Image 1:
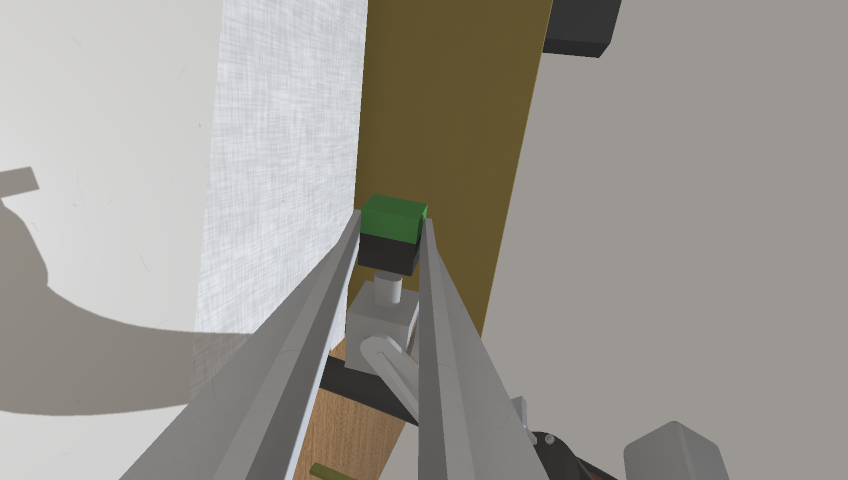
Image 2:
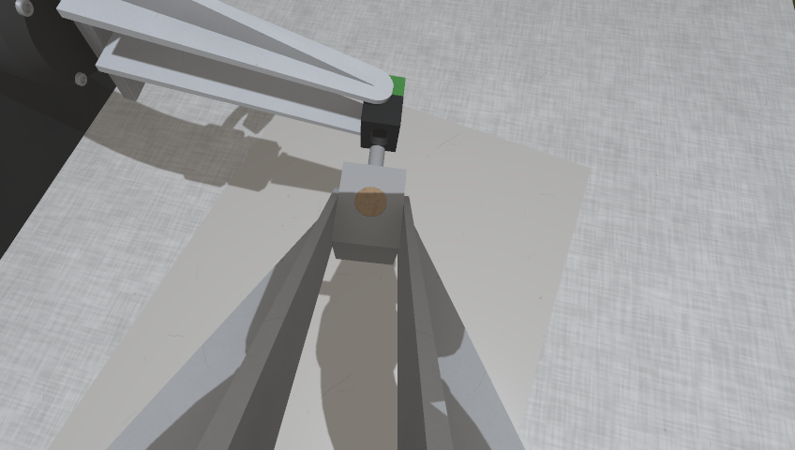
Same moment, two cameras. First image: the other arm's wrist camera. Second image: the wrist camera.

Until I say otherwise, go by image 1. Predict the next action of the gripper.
It's lined up and straight, so push it straight in.

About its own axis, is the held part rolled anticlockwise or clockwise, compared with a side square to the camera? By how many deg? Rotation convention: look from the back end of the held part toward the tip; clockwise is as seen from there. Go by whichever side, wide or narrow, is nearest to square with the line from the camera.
anticlockwise, 13.1°
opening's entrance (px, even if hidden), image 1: (390,260)
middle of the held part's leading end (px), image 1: (388,275)
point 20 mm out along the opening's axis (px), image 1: (386,300)
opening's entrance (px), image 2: (379,137)
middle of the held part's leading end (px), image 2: (377,152)
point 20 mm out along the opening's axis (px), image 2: (373,179)
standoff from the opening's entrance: 7 mm
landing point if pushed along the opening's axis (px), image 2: (379,137)
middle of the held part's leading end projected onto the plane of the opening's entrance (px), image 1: (390,260)
